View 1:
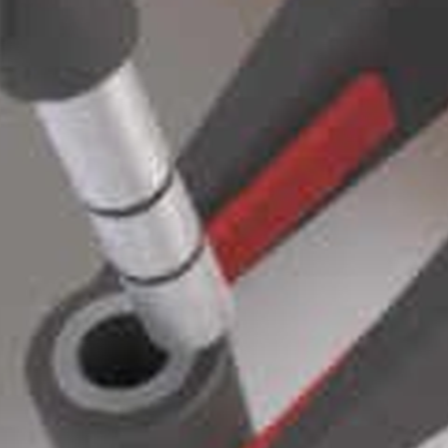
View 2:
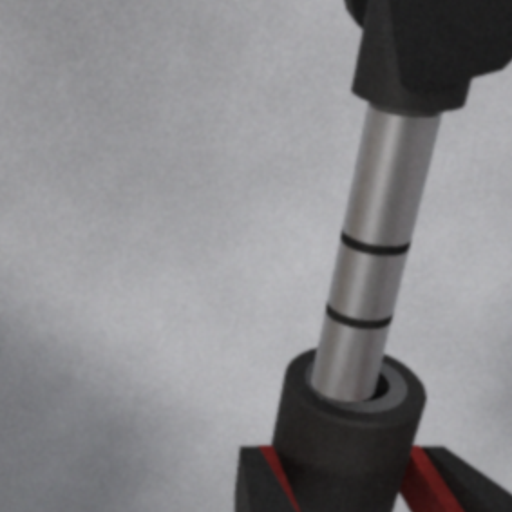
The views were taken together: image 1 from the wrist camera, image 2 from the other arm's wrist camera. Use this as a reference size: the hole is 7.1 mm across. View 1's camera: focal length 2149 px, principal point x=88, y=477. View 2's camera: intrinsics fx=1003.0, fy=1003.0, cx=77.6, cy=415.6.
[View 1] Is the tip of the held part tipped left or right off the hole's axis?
Right
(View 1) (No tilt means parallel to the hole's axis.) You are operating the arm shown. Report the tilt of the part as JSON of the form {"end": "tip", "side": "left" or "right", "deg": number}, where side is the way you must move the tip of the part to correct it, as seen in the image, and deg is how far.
{"end": "tip", "side": "left", "deg": 5}
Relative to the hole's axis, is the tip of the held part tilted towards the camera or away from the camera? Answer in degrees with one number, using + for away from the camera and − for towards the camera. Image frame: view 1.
1
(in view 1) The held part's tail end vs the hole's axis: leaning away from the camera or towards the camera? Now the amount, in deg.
1 degree towards
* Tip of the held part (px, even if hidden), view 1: x=192, y=322
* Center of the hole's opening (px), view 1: x=124, y=350
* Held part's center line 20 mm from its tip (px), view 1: x=111, y=145
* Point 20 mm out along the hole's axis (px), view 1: x=60, y=167
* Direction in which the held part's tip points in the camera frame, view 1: [0.30, 0.50, 0.81]
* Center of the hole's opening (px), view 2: x=355, y=381
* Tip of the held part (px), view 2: x=340, y=392
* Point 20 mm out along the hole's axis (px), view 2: x=398, y=210
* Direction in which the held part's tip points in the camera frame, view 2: [-0.05, 0.84, 0.54]
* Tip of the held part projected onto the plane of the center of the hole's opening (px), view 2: x=337, y=406
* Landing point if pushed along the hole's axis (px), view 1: x=196, y=336
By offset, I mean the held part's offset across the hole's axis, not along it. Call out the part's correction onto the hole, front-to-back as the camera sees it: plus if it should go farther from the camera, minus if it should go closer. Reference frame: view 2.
+5 mm
